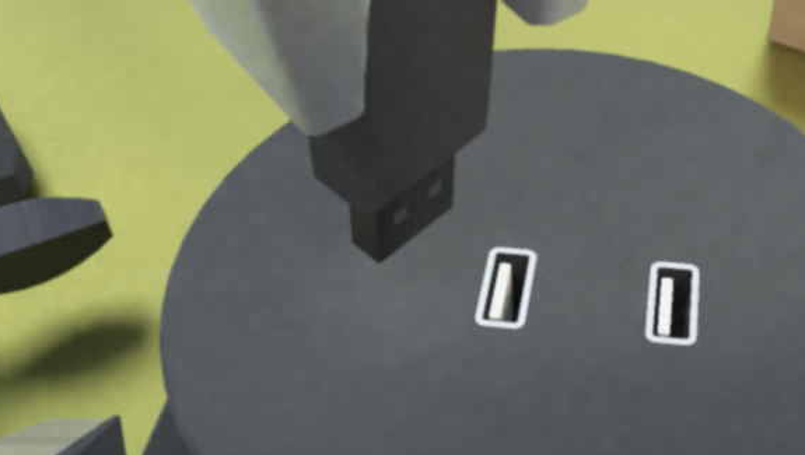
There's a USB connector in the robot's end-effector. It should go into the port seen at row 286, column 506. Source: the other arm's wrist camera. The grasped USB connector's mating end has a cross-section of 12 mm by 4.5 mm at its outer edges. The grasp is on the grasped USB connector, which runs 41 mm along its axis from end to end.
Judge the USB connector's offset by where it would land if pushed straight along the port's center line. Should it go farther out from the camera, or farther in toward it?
Farther out from the camera, 6.8 mm.
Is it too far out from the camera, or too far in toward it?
Too far in toward the camera, 6.8 mm.
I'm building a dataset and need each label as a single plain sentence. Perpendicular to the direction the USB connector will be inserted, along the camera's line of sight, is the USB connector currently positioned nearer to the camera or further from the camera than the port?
It is positioned nearer to the camera.
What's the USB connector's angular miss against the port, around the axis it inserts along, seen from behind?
33 degrees clockwise
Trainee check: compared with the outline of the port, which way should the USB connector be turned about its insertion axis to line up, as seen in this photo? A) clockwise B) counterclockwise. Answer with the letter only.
B
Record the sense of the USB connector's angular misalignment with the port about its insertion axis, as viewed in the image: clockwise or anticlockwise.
clockwise
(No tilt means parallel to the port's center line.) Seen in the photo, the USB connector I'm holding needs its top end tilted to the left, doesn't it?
Yes
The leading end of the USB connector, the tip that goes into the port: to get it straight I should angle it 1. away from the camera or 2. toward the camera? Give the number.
2
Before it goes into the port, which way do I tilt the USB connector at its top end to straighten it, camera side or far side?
Far side
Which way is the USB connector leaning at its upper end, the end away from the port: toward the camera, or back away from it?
Toward the camera
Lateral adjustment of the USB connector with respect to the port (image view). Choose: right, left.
Right
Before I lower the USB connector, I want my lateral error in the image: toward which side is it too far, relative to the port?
The left.
